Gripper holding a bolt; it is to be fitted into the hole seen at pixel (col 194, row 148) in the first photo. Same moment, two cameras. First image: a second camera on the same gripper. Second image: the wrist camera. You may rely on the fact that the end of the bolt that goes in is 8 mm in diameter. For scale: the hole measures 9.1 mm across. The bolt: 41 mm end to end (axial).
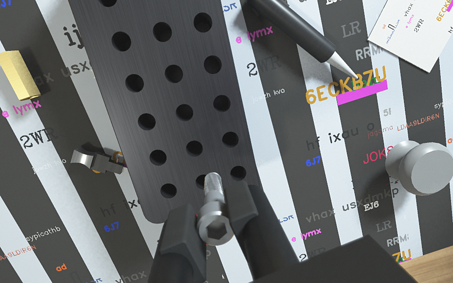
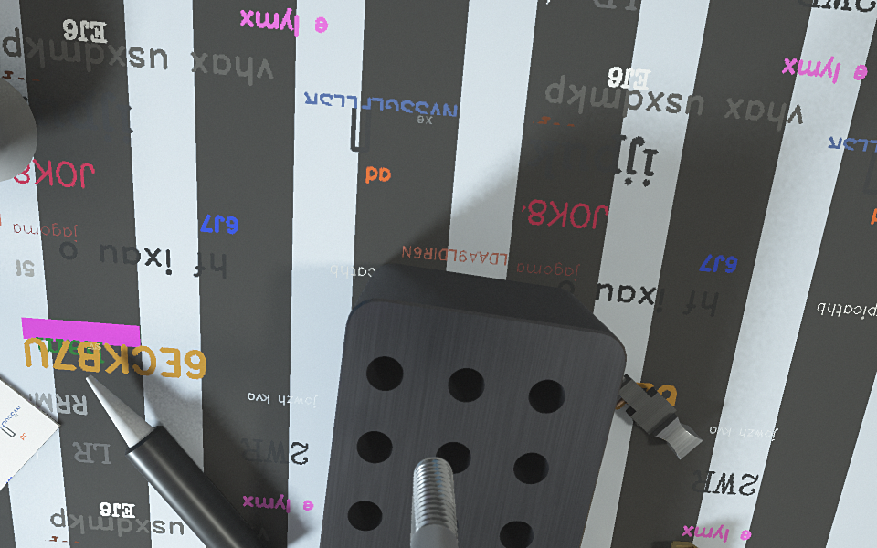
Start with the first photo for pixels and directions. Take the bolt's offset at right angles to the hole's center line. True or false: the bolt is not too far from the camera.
False

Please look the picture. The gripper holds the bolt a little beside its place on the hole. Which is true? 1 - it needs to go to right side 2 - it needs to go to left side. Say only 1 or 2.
2

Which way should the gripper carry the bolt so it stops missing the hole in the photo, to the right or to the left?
It should carry it to the left.
